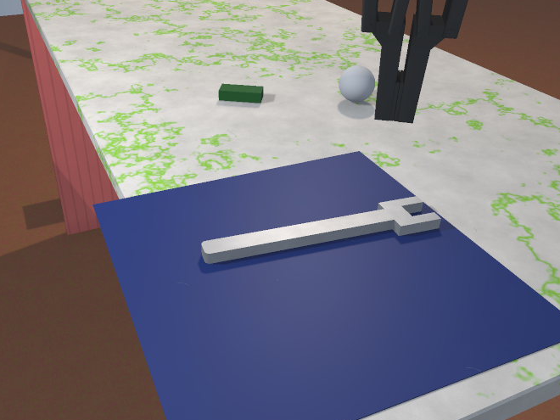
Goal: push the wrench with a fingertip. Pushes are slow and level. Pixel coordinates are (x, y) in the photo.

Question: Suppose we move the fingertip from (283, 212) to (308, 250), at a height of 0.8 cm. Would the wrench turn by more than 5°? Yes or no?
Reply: Yes

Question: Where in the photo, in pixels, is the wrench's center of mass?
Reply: (331, 229)
